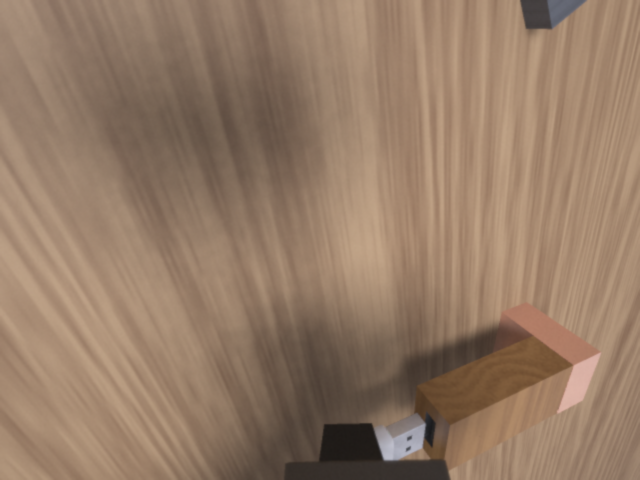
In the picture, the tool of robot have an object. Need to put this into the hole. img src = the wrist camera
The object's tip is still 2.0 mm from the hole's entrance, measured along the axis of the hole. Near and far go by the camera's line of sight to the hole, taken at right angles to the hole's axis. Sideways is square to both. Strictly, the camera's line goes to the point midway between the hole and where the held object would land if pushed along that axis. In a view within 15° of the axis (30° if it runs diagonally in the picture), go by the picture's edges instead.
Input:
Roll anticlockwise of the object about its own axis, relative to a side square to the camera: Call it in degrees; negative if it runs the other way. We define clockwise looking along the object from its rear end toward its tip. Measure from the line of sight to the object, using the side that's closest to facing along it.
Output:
28
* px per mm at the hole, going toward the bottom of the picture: 3.7
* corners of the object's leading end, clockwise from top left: (417, 411), (426, 423), (422, 448), (414, 436)
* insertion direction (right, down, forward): [0.91, -0.24, 0.34]
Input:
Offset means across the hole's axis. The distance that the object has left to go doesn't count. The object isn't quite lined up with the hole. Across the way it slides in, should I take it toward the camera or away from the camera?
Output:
toward
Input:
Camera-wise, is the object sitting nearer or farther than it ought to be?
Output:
farther
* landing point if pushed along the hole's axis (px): (425, 427)
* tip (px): (420, 430)
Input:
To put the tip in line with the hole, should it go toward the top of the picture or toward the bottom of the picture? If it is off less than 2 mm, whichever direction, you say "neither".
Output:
neither
